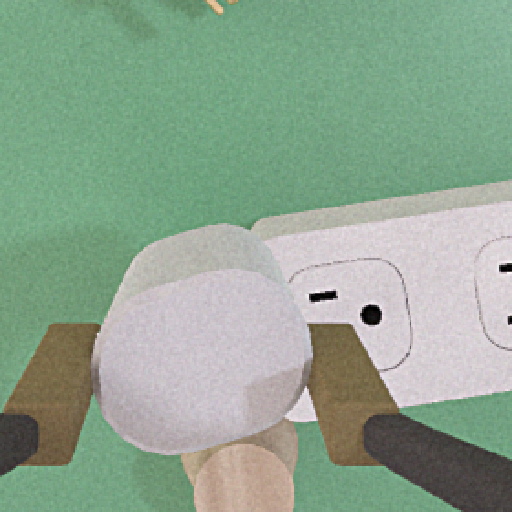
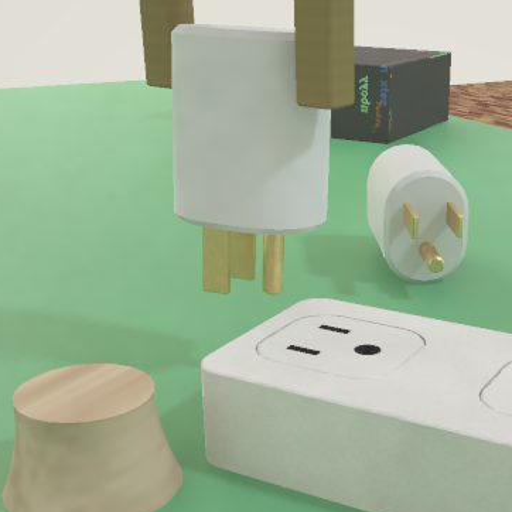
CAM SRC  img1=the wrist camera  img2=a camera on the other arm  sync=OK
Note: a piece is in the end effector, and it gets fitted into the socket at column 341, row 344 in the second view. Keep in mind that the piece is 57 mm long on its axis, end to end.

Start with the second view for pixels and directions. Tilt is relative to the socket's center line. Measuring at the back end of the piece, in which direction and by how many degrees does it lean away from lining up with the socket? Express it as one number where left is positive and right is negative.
-2.3°
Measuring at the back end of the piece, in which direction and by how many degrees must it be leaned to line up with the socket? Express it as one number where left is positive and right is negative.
+2.3°
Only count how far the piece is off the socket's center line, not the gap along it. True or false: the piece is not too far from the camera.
False
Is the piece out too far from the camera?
Yes
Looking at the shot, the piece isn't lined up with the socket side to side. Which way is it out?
Left
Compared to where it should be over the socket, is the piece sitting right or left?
left
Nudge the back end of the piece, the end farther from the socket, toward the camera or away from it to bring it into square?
Toward the camera
